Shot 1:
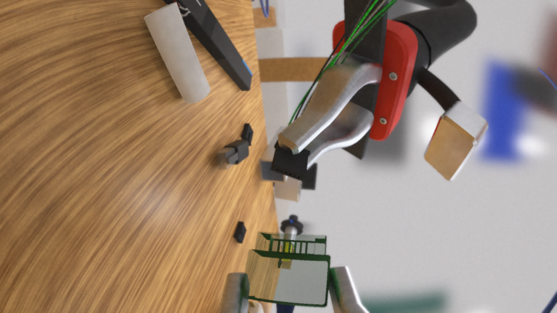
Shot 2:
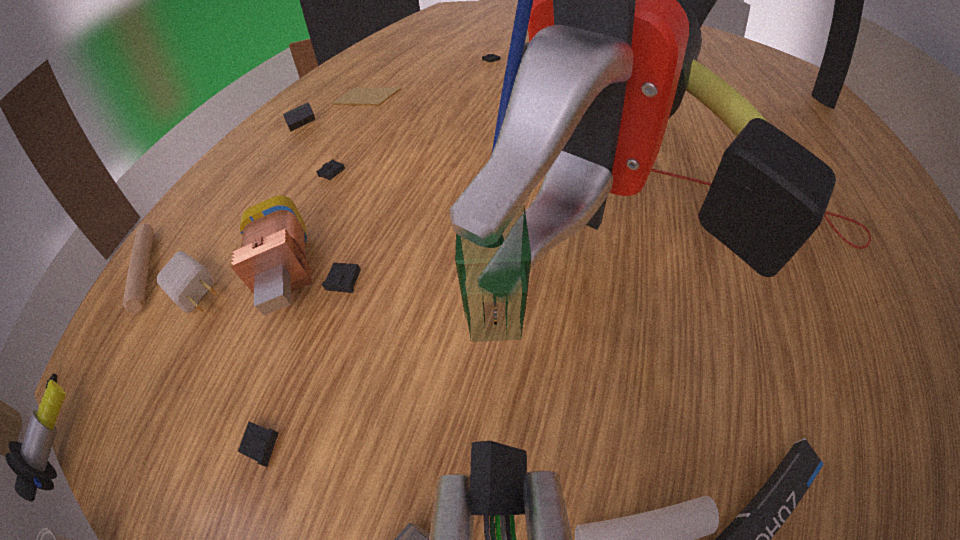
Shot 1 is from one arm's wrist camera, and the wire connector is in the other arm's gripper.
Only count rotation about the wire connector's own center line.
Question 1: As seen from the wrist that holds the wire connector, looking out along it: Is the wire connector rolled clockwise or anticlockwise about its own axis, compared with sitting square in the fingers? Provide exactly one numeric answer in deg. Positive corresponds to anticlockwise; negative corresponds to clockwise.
31
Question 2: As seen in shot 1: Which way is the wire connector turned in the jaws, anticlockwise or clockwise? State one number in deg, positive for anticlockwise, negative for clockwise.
-31
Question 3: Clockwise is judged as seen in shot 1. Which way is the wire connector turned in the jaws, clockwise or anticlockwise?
clockwise
